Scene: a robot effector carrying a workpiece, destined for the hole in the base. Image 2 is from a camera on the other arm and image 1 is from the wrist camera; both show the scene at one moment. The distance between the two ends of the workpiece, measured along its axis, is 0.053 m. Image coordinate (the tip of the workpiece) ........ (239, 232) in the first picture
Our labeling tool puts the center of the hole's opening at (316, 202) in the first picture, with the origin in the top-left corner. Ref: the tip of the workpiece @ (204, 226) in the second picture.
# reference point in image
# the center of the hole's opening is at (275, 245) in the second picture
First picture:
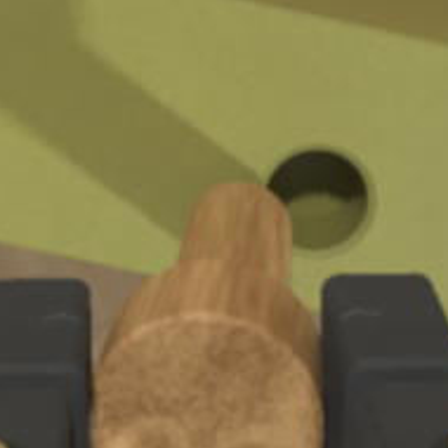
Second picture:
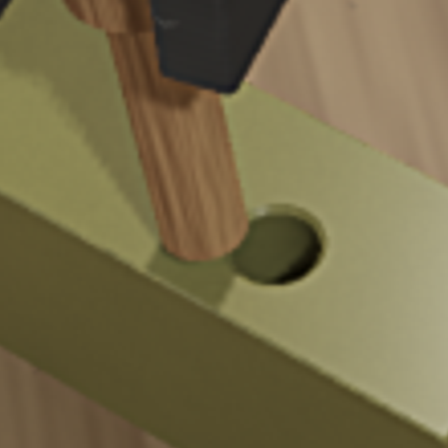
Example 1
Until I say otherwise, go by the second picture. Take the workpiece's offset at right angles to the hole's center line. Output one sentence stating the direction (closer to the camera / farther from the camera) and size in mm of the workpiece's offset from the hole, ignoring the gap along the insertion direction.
The workpiece is 2.0 mm farther from the camera.

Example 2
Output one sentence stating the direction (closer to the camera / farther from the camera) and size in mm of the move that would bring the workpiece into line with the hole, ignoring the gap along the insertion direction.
Move it 2.0 mm closer to the camera.

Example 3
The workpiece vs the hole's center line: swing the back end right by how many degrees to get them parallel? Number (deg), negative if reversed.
3

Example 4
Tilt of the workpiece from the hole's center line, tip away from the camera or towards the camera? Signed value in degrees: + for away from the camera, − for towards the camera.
-4

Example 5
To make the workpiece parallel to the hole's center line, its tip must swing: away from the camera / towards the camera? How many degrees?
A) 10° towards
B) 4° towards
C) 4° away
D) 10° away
C

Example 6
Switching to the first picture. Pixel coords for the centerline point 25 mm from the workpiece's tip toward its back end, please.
(224, 309)

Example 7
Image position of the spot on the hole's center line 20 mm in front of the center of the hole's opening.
(330, 265)

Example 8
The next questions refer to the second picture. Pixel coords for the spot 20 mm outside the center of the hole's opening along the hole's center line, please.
(260, 133)

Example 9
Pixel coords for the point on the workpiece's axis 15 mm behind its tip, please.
(182, 136)

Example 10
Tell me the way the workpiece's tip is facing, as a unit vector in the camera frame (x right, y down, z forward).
[0.10, 0.63, 0.77]

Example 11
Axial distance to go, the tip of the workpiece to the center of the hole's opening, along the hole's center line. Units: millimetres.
2.8 mm

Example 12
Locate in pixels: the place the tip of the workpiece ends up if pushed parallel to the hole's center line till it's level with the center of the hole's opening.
(206, 241)

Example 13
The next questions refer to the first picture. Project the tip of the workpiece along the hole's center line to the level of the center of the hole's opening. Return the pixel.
(238, 223)
